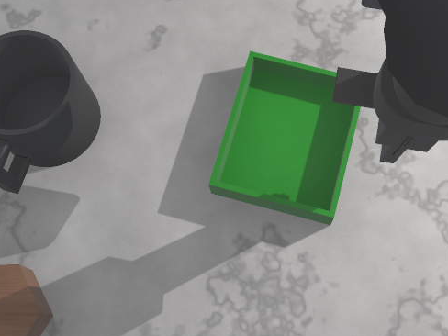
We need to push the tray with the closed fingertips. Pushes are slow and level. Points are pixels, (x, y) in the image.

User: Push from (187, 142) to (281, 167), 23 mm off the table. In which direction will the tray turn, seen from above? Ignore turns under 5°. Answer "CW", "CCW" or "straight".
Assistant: CCW
